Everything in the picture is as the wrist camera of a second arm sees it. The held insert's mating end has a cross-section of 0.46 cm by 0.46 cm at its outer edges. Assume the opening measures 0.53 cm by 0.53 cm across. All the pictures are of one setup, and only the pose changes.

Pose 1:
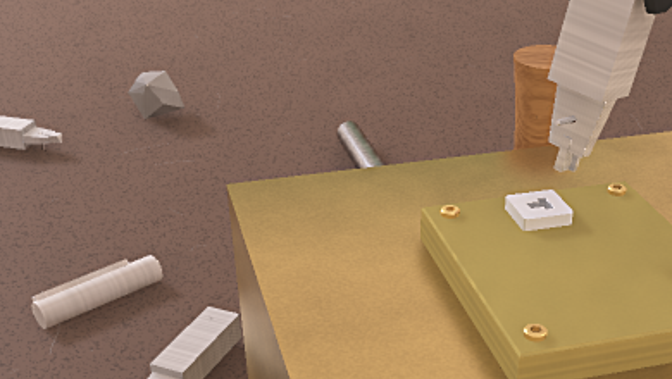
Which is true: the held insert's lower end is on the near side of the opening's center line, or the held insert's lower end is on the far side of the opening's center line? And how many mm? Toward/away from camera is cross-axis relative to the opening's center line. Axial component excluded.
4 mm to the near side

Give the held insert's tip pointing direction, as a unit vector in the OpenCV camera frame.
[-0.18, 0.79, 0.58]

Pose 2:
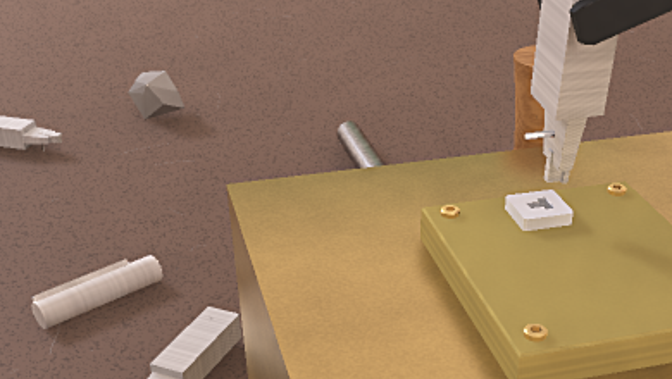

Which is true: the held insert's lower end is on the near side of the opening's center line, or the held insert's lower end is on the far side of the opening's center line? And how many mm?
0 mm

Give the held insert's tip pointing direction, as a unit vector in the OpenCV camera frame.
[-0.01, 0.73, 0.68]

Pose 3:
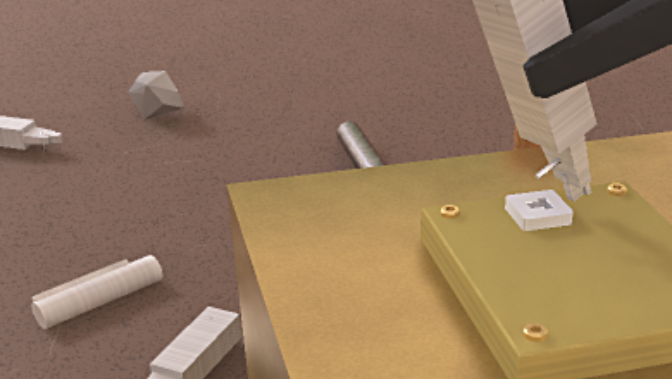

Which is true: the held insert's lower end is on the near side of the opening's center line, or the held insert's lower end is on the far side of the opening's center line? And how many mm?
4 mm to the far side

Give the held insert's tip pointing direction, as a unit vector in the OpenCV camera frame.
[0.38, 0.63, 0.67]

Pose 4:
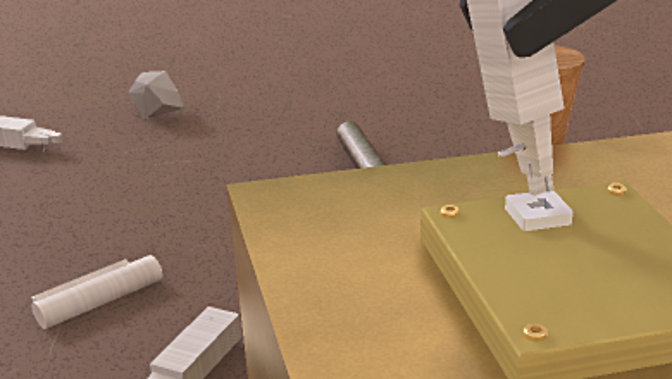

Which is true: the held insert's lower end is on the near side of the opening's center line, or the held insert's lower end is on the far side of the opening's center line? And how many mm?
0 mm

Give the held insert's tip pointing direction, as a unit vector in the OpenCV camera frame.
[0.25, 0.85, 0.46]

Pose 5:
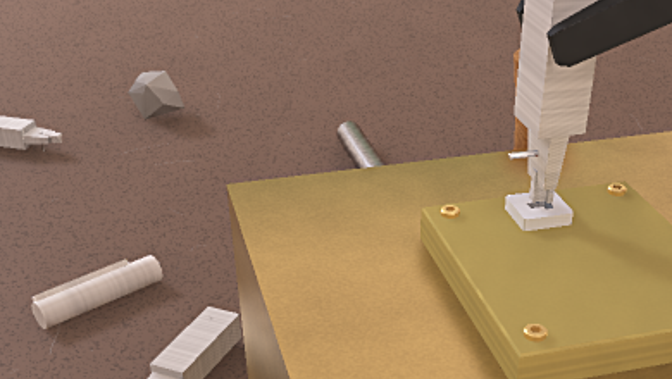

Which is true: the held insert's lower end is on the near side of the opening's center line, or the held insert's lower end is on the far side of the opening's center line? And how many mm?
0 mm

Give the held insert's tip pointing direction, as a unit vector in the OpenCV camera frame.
[0.00, 0.78, 0.63]

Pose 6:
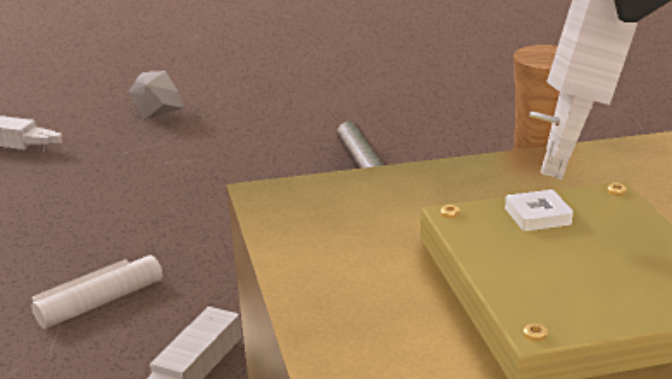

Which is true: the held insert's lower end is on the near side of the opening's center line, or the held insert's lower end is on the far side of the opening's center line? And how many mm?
3 mm to the near side

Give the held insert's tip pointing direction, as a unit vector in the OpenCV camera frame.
[-0.24, 0.87, 0.43]

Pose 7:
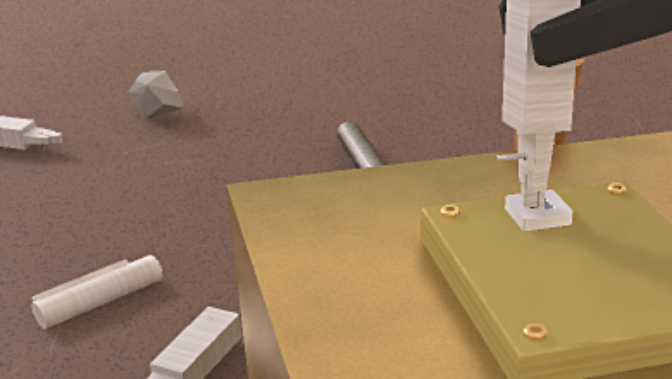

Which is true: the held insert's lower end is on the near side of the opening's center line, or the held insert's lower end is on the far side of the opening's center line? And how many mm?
2 mm to the near side

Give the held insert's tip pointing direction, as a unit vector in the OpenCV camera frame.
[0.02, 0.87, 0.48]

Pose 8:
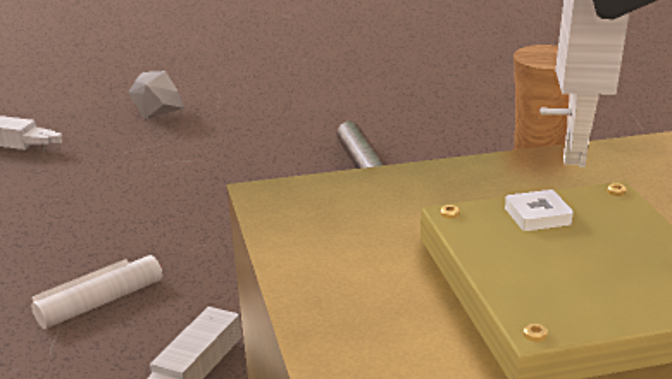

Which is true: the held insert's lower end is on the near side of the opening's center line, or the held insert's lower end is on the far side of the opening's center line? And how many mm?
1 mm to the near side

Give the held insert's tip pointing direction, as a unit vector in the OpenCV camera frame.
[0.00, 0.78, 0.63]
